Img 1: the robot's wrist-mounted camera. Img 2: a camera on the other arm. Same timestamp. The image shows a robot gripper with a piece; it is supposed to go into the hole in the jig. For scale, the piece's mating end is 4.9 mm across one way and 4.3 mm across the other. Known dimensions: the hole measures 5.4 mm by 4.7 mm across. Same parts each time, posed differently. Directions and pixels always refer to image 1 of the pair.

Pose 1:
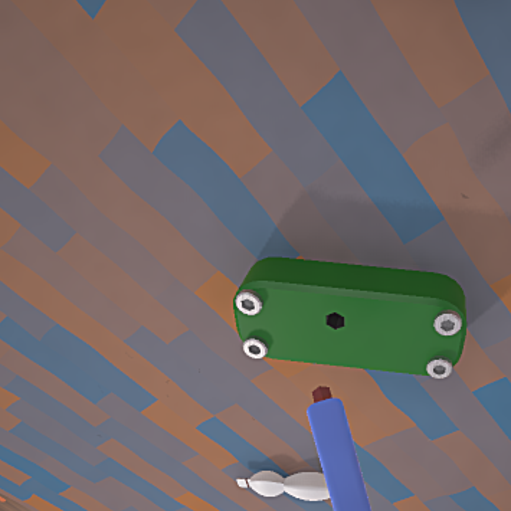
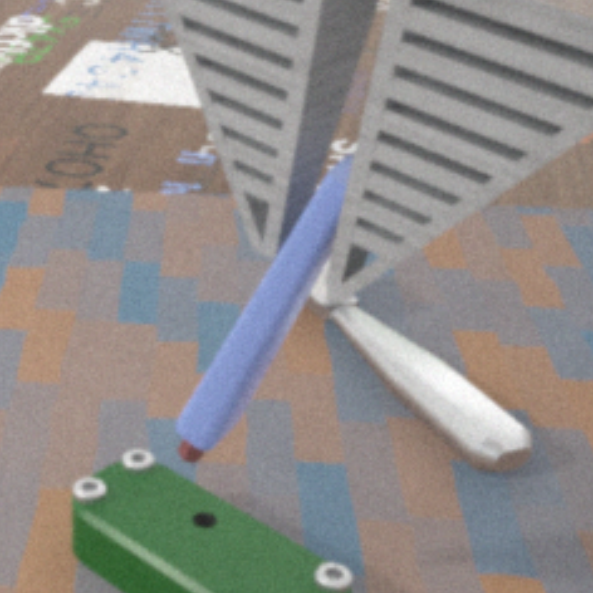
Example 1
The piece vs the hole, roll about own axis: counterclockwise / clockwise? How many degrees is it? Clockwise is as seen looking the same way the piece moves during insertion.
12 degrees counterclockwise
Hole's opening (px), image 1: [335, 320]
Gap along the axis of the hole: 19.9 mm

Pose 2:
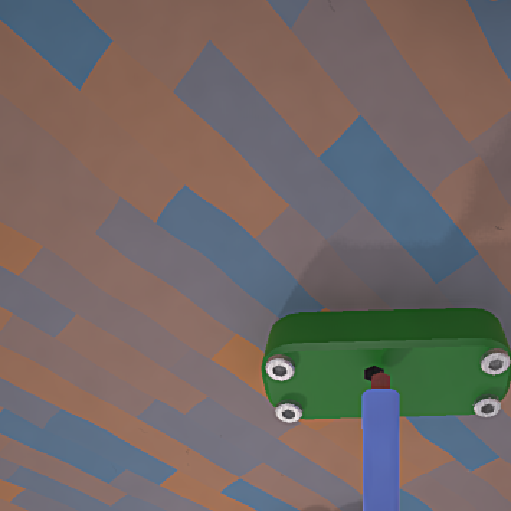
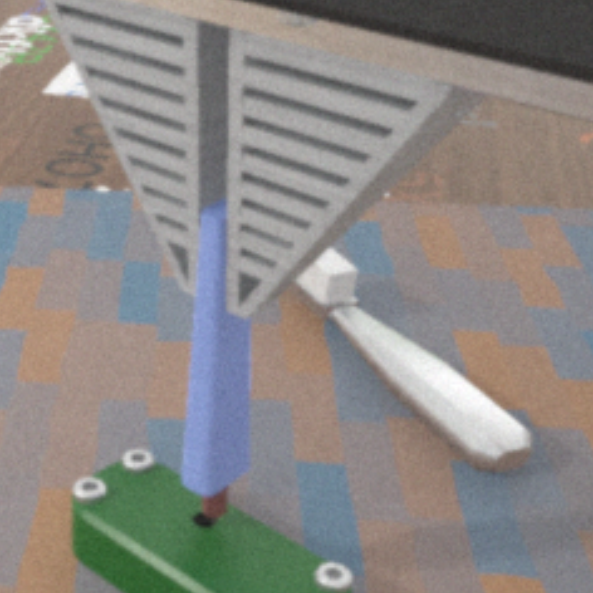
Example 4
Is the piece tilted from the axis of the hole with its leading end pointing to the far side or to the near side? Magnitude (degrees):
4 degrees to the near side
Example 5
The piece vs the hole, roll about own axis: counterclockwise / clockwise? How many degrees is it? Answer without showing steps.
0 degrees
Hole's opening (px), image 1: [374, 374]
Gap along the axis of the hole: 2.8 mm
